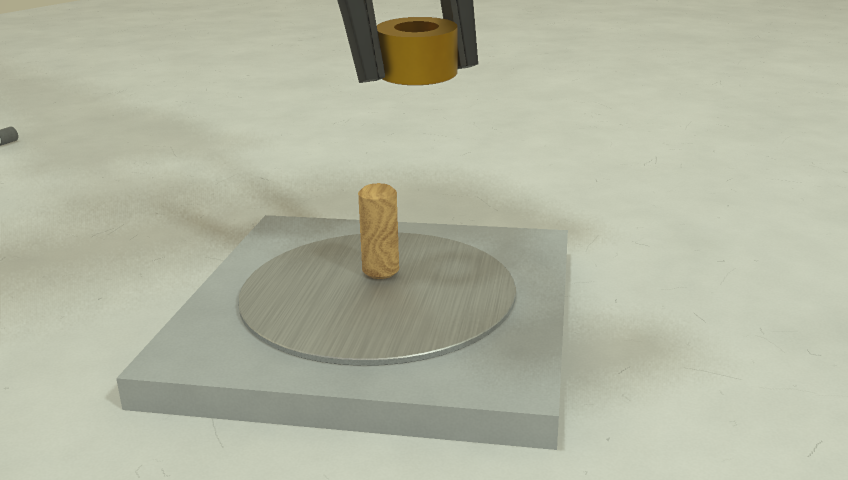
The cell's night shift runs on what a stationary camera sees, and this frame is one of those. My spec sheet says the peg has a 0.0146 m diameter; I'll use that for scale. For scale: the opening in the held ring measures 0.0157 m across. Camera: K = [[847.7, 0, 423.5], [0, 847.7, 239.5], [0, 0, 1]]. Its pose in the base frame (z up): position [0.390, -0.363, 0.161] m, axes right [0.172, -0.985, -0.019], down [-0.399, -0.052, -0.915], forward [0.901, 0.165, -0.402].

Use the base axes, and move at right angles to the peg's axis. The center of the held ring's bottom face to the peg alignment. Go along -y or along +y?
+y
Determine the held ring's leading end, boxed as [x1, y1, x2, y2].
[377, 62, 457, 85]
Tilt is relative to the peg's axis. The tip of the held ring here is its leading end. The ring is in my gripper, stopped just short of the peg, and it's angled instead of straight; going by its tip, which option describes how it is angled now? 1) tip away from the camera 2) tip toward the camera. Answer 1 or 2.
1
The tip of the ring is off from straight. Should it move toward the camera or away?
toward
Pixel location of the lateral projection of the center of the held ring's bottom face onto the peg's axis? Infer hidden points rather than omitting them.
(372, 74)
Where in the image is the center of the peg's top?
(377, 188)
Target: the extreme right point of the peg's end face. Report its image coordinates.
(391, 187)
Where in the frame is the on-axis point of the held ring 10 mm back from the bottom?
(416, 45)
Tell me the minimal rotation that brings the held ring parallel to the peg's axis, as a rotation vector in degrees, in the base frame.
[-1, 4, 0]
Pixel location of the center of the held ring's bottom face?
(417, 73)
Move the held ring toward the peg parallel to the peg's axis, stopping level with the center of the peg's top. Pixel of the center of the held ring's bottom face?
(420, 187)
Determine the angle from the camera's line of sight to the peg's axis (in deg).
70
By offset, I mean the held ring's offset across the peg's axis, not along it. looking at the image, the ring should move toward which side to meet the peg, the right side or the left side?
the left side
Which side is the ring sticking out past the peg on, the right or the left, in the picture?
right
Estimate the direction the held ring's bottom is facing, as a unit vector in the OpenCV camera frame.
[0.02, 0.88, 0.47]
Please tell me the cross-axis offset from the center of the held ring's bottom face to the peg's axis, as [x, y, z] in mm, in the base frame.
[-2.9, 15.9, 0.0]
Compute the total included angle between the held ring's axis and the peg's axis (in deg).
4
